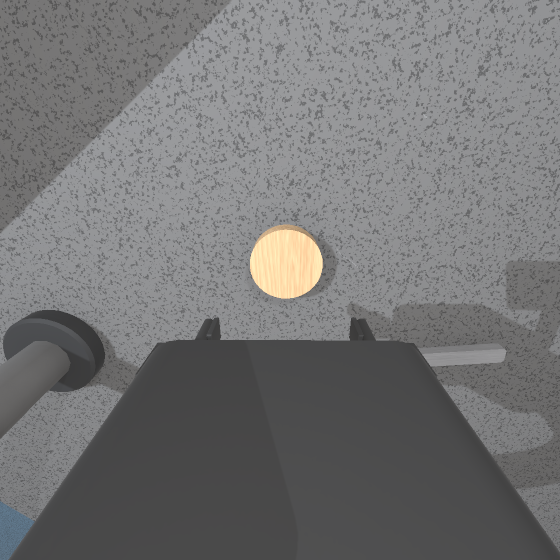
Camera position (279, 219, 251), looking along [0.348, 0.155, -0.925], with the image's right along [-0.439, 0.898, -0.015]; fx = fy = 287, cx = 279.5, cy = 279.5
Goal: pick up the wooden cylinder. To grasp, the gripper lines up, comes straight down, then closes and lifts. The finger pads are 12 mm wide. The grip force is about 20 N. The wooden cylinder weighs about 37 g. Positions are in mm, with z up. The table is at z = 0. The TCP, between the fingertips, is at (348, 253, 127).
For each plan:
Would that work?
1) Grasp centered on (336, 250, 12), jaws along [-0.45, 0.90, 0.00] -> Yes.
